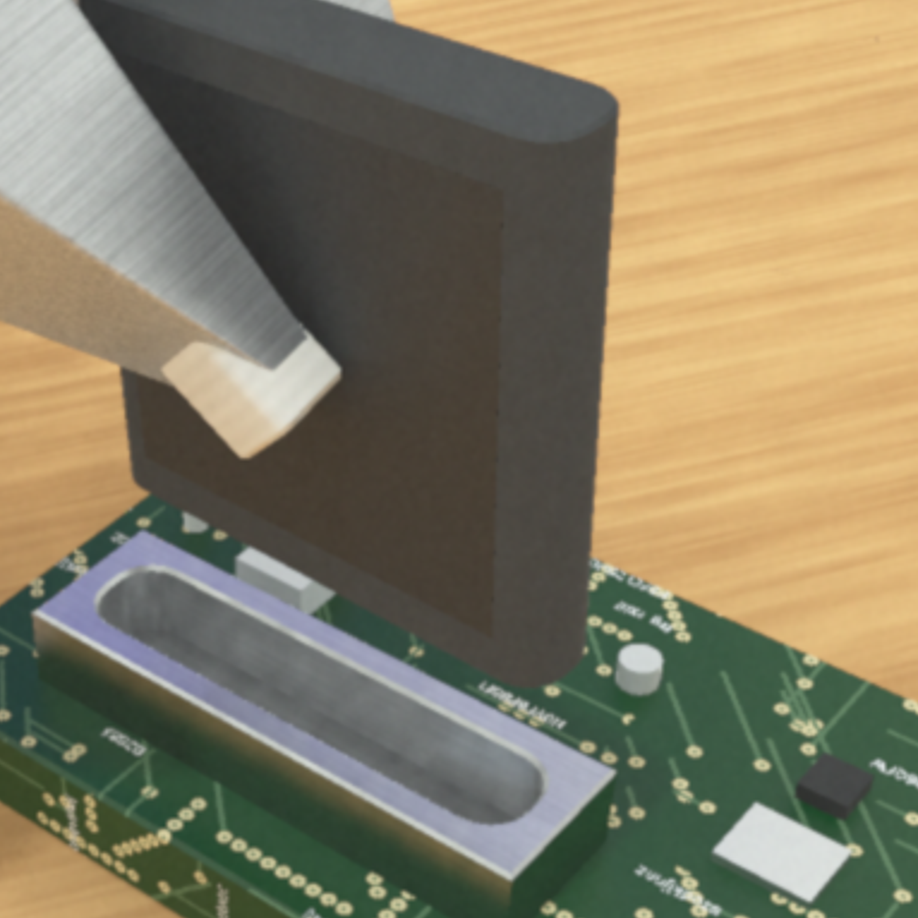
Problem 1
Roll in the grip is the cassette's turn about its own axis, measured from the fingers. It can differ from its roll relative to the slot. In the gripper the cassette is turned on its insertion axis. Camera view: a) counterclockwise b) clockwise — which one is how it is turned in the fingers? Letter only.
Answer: b
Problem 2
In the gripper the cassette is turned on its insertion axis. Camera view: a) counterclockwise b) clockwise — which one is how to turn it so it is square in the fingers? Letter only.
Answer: a
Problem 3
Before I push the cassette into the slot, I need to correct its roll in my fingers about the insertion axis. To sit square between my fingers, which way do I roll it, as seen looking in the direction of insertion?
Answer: Counterclockwise
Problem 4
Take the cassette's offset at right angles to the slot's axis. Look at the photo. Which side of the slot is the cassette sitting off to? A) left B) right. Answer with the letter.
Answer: B
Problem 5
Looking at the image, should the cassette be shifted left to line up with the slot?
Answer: Yes
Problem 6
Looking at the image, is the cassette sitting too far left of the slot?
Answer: No
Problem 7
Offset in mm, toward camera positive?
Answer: 2 mm
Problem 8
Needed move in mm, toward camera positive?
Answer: -2 mm
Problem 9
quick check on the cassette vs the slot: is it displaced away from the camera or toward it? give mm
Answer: toward the camera, 2 mm
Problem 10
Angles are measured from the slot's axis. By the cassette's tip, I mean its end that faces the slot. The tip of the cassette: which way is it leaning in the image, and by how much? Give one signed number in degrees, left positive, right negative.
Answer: -2.8°
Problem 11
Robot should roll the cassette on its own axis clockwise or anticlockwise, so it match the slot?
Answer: anticlockwise
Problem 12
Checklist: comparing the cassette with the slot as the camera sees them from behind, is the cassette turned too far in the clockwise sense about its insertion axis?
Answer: Yes
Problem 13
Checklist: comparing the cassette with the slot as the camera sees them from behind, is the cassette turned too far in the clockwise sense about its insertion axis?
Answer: Yes
